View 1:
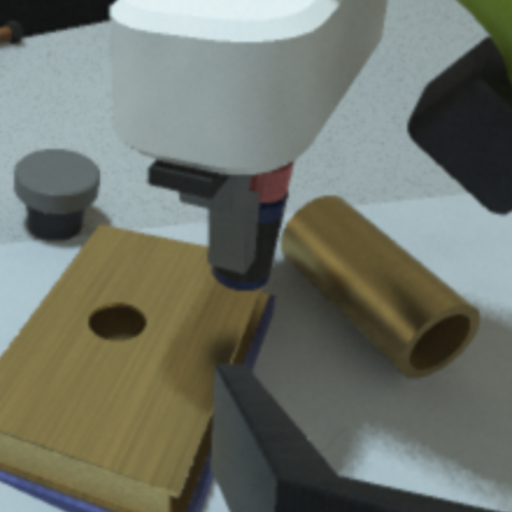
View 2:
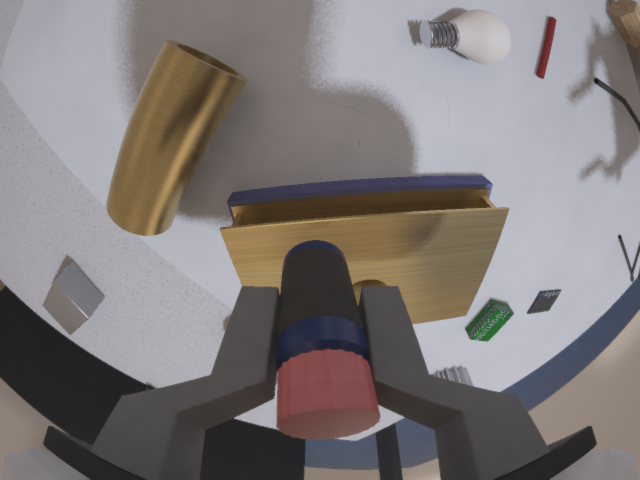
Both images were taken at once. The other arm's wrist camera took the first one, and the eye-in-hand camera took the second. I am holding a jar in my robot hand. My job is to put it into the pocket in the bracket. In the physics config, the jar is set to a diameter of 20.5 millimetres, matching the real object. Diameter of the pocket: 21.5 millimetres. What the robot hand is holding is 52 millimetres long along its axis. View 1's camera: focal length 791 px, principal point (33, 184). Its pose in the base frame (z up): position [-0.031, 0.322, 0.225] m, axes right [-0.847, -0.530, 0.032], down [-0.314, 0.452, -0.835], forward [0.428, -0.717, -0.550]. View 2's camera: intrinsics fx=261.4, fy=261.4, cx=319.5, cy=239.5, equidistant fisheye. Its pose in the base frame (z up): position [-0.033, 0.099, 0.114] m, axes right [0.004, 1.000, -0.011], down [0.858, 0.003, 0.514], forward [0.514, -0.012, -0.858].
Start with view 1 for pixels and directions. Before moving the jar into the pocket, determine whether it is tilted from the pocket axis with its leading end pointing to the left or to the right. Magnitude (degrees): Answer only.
Left, 4.9 degrees

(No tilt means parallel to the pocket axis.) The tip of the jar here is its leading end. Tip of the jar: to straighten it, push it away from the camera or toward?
Toward

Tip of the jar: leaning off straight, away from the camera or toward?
Away

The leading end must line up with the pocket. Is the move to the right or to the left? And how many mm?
Left, 43 mm

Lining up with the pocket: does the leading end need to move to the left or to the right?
Left

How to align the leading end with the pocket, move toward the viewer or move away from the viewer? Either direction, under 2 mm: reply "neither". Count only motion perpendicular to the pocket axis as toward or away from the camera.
Toward

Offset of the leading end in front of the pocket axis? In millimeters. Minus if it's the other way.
-8
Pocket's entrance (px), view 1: (117, 321)
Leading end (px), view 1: (238, 274)
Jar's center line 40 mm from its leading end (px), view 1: (256, 185)
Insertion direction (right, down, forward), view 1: [0.07, 0.86, 0.50]
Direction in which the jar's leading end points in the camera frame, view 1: [0.01, 0.80, 0.60]
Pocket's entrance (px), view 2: (367, 294)
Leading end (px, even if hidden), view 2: (314, 263)
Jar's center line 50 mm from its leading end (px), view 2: (327, 415)
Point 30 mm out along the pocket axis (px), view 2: (375, 350)
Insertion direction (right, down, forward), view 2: [0.00, -0.61, 0.79]
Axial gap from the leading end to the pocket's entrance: 17 mm
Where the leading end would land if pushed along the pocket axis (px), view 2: (315, 232)
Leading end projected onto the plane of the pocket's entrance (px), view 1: (236, 312)

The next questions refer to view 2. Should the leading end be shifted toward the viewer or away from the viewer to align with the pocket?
Away

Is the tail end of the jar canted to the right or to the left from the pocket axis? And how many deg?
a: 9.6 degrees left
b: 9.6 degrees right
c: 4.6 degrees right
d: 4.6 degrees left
c

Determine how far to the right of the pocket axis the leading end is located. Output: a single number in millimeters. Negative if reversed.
-19

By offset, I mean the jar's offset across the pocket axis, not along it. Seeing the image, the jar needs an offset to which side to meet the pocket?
The right
